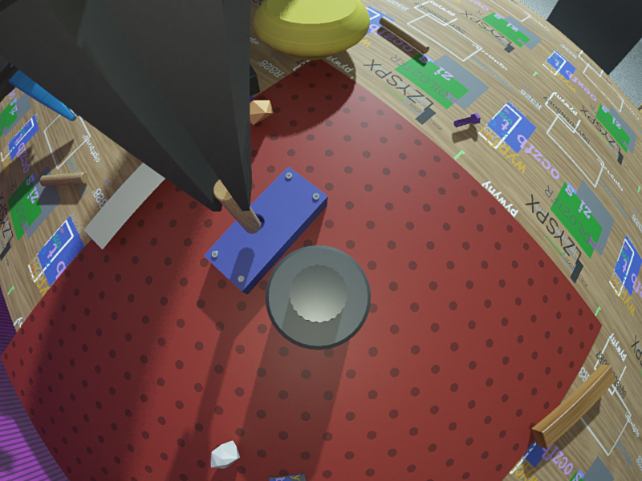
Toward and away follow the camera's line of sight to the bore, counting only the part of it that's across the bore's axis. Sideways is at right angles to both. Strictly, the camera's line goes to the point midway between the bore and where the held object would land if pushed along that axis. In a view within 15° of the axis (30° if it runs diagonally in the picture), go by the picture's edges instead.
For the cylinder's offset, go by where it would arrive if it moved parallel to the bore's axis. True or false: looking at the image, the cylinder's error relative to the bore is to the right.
False
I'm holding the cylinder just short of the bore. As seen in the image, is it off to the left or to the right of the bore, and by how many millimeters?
To the left, 2.6 mm
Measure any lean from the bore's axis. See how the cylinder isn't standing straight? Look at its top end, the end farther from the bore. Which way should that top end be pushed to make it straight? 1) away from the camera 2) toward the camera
1
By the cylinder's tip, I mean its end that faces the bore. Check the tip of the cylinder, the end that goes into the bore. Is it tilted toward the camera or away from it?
Away from it
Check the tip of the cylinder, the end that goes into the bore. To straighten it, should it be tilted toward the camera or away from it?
Toward the camera
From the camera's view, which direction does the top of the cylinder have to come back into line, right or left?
Right
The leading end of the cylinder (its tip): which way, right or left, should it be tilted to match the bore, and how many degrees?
Left, 2°
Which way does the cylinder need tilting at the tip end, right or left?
Left
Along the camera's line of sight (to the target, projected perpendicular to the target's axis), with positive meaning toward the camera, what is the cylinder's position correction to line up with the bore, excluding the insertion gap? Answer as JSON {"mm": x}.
{"mm": -4.5}
